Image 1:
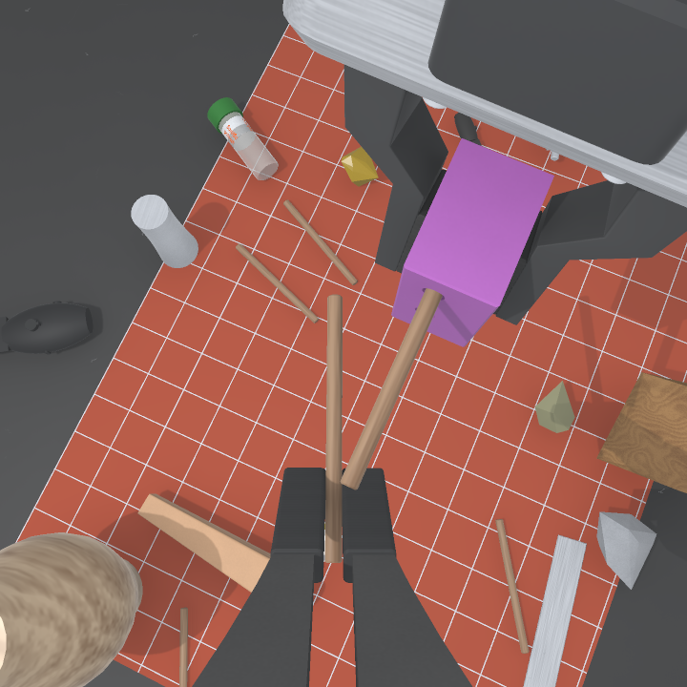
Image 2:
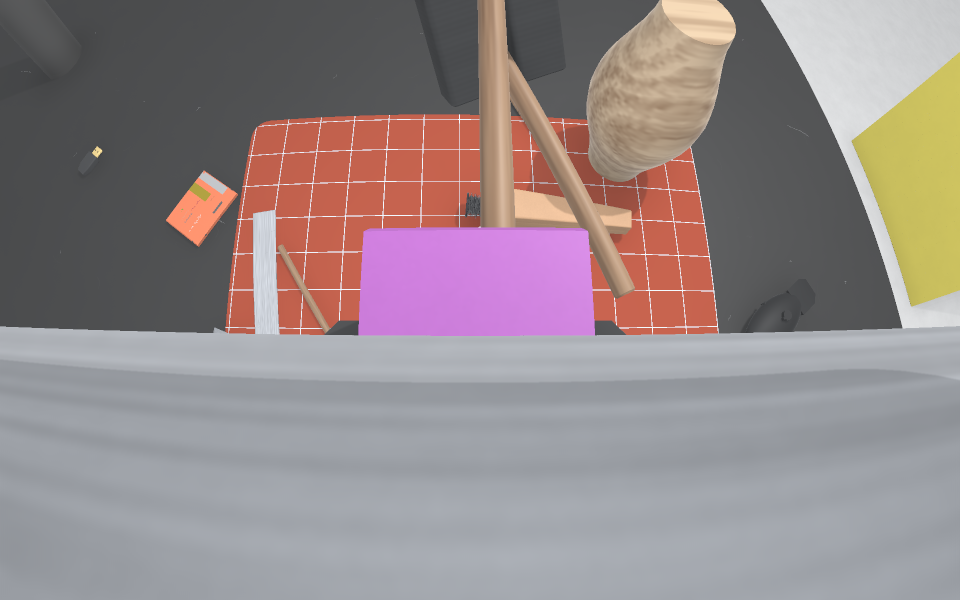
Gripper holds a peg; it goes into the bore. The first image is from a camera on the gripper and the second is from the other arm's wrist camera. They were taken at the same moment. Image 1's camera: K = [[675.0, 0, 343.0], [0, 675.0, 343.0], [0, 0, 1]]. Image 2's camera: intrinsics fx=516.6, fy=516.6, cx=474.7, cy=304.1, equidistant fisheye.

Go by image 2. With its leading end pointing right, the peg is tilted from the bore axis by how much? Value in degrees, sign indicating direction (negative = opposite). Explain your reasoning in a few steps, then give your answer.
Leading end at (625,294)
30 mm back along its center line: (551,147)
If it were straight, that would be at (609,145)
The difference has a component of 60.3 px left
At about 5.25 px/mm, that's 60.3 / 5.25 = 11.5 mm
Its back end leans asin(11.5 / 30) = 23° that way, so its leading end points right
Final answer: 23

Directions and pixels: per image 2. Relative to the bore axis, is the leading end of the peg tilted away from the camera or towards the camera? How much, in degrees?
away, 11 degrees

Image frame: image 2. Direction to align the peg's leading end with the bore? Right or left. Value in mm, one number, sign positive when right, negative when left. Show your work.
Leading end at (625,294), bore at (492,294)
Gap along the axis ≈ 2.8 mm
Pushed straight in, it lands at (626,310)
Its miss has a component of 133.5 px right
Scale that way ≈ 6.23 px/mm
Offset = 133.5 / 6.23 = 21.4 mm
Final answer: -21.4

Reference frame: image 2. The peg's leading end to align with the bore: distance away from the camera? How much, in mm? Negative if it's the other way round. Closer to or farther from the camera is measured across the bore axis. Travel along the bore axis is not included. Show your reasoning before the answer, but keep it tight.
Image 2: leading end at (625,294), bore at (492,294)
Image 1: leading end at (335,296), bore at (425,312)
Let g be the gap along the axis, d the offset away from image 2's camera, and s the offset to the right in image 2
s ≈ 21.4 mm
In image 2 it looks -0.4 mm out along the axis: 0.97 g - 0.25 d + 0.04 s = -0.4
In image 1 it looks 5.6 mm out along the axis: 0.96 g + 0.26 d - 0.05 s = 5.6
Solving: g = 2.7 mm, d = 15.6 mm
Final answer: -15.6
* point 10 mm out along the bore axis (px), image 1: (409,348)
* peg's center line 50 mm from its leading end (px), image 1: (333,483)
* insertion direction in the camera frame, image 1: [0.41, -0.89, 0.18]
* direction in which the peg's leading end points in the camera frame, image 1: [0.00, -0.95, 0.30]
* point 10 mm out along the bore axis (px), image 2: (491,231)
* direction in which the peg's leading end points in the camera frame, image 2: [0.42, 0.90, -0.11]
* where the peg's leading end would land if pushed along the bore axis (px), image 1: (339,287)

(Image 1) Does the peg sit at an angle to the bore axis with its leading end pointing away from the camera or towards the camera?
away

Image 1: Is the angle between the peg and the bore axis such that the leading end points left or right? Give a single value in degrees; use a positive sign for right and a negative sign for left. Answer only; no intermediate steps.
-24
